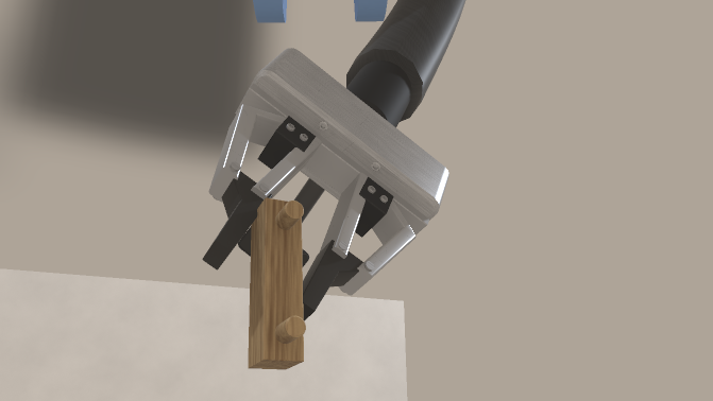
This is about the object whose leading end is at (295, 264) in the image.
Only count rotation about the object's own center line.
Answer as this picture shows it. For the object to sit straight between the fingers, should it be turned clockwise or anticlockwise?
clockwise
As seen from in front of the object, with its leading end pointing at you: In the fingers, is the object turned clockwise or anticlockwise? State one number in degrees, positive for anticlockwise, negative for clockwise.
31.3
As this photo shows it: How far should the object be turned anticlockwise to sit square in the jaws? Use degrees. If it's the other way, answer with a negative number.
-31.3
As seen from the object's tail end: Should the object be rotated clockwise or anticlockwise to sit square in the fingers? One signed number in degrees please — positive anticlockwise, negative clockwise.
31.3
